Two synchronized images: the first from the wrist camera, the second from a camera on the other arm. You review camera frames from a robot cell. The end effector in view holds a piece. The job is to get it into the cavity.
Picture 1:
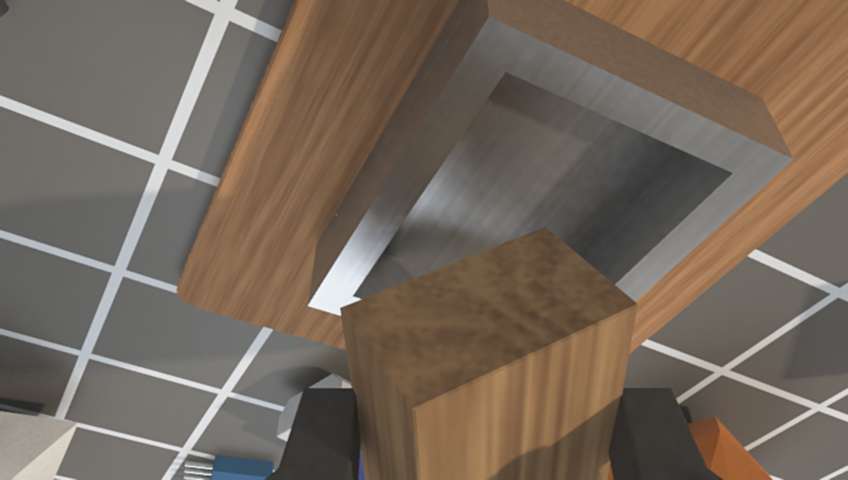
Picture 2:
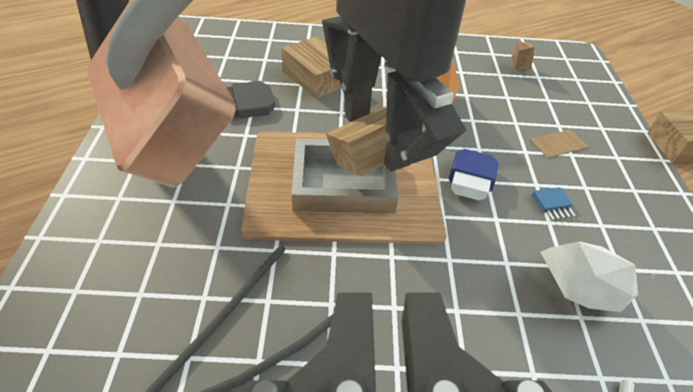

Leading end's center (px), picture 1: [450, 374]
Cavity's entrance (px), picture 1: [526, 239]
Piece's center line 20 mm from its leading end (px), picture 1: [525, 468]
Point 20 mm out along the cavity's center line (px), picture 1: [540, 349]
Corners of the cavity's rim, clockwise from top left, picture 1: [505, 71], [733, 173], [541, 354], [352, 296]
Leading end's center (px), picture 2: [381, 154]
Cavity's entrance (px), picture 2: [344, 166]
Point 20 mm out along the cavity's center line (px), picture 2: [346, 140]
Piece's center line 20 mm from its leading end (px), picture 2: [371, 121]
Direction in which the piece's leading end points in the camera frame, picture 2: [0.32, 0.87, 0.38]
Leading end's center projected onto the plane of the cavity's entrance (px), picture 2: [379, 170]
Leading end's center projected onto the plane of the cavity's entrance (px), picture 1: [448, 310]
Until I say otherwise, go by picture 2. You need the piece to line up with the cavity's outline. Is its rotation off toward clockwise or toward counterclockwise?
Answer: It's off toward counterclockwise.
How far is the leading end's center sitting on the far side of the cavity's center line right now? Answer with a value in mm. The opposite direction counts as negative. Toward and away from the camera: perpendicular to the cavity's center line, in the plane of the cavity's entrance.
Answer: -0.2
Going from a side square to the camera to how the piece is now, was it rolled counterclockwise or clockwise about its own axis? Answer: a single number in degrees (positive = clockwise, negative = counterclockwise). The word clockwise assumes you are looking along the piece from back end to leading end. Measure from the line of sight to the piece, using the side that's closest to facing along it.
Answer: -22
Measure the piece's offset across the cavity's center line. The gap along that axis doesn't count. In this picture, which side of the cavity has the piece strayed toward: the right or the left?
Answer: It has strayed toward the right.
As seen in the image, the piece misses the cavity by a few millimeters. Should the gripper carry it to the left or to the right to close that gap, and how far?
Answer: To the left, 20.4 mm
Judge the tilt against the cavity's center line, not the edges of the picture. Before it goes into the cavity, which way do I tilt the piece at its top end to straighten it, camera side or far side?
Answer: Camera side
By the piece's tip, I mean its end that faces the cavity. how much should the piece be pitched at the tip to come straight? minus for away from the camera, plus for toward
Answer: -21°
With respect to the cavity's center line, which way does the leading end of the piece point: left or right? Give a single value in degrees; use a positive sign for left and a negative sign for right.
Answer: -24
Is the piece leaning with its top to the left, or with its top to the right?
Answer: Top to the left
